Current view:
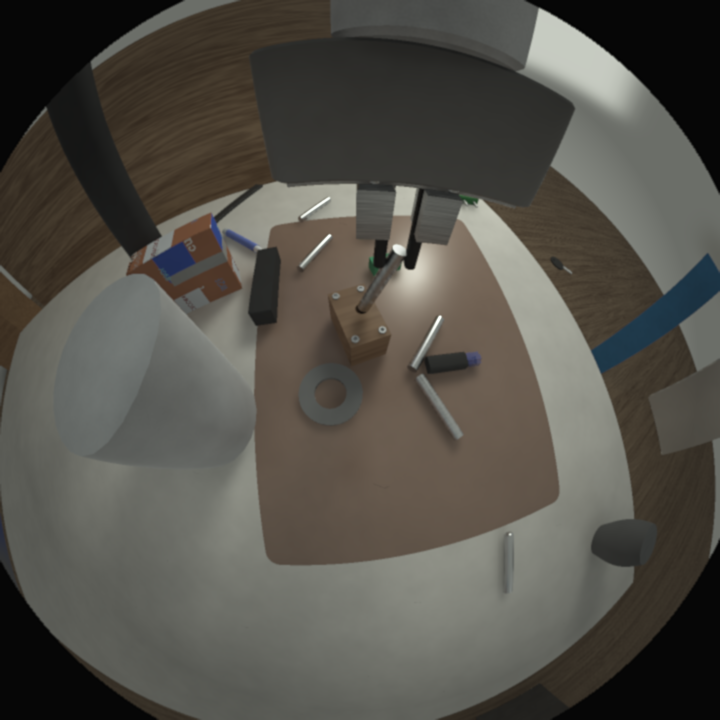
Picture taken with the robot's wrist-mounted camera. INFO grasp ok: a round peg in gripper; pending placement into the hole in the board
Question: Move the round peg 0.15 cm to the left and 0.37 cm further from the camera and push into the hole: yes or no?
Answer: No. Swing the round peg's back end 18 degrees to the left, pivoting on its lower end. Then make that move, and push it straight in.
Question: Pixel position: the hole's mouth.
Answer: (361, 308)
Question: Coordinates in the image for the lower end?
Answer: (363, 306)
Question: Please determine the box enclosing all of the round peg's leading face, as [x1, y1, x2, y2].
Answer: [357, 301, 369, 312]
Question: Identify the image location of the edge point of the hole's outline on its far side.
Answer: (361, 303)
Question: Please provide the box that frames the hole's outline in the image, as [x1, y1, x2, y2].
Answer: [355, 303, 367, 313]
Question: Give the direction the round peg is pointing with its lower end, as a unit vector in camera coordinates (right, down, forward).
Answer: [-0.32, 0.37, 0.87]
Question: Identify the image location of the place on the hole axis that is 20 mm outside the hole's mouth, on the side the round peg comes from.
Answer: (362, 293)
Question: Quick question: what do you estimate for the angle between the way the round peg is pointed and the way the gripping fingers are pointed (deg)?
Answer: 18 degrees
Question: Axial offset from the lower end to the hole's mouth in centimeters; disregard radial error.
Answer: 0.77 cm
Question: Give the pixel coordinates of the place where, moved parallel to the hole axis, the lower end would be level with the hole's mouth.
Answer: (363, 312)
